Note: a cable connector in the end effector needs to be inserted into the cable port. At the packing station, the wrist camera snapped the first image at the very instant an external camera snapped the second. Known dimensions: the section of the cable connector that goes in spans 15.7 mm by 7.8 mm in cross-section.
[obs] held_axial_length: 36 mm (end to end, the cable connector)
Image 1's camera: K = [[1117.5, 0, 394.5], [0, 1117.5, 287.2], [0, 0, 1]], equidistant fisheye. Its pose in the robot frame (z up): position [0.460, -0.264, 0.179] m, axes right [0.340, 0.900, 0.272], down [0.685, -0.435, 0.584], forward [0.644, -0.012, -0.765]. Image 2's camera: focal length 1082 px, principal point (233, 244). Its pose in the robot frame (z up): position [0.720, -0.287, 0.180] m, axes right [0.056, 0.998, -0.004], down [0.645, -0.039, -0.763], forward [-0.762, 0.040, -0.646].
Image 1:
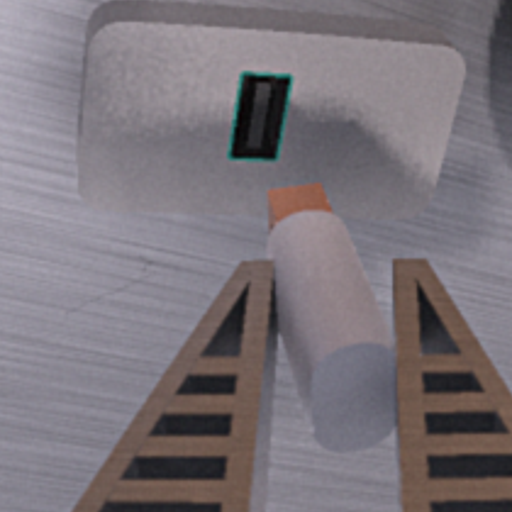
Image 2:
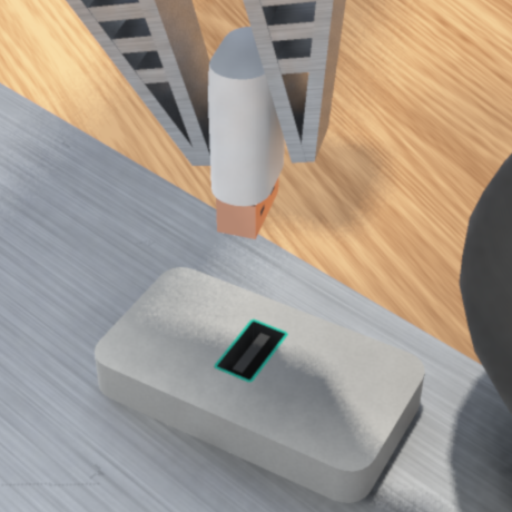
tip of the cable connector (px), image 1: (295, 230)
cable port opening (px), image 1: (259, 117)
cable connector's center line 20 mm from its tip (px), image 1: (325, 316)
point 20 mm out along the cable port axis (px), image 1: (281, 175)
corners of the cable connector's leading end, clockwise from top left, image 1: (266, 189), (320, 181), (323, 269), (271, 277)
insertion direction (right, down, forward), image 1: [-0.27, -0.58, 0.76]
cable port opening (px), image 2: (251, 349)
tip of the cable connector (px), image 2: (248, 211)
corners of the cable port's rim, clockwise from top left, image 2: (252, 320), (285, 333), (250, 380), (216, 366)
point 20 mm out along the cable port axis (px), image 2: (252, 282)
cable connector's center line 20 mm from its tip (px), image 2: (247, 128)
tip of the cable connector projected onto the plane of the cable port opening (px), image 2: (247, 345)
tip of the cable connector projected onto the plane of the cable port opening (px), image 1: (252, 112)

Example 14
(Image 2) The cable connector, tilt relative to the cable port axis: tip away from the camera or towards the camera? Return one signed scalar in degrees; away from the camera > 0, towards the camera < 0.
1

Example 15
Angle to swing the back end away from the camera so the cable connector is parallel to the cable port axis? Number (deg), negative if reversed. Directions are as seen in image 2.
1

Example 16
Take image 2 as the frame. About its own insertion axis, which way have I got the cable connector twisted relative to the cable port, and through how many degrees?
Counterclockwise, through 12 degrees.

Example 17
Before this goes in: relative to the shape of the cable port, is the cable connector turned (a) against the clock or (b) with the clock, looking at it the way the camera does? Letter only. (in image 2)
a

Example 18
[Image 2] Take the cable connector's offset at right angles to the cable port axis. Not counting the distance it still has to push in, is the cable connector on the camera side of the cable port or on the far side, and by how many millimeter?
On the far side, 1.5 mm.

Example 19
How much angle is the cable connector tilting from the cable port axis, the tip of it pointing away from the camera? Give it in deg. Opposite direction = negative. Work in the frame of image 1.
-1
